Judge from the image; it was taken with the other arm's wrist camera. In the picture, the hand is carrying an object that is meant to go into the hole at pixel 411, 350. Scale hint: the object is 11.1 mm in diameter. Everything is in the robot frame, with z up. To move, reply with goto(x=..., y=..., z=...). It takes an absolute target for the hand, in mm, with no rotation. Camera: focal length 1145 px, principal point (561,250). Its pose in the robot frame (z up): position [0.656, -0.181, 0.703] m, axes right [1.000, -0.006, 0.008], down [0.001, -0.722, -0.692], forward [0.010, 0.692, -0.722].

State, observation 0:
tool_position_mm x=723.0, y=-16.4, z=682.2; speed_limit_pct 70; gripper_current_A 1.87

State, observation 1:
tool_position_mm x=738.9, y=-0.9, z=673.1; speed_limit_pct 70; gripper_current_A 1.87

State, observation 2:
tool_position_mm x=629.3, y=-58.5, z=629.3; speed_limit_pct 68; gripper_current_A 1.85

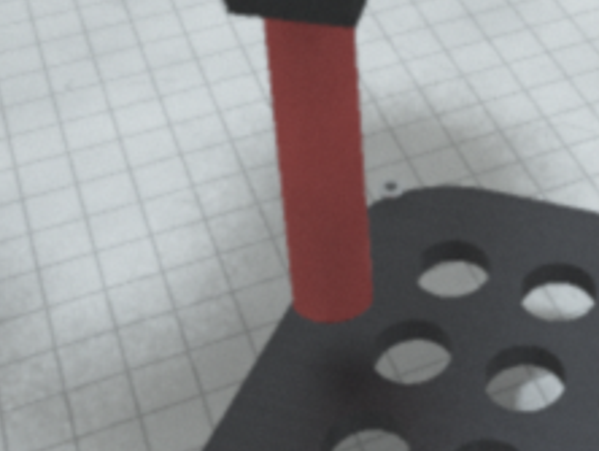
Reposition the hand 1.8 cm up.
goto(x=629.3, y=-58.5, z=647.3)
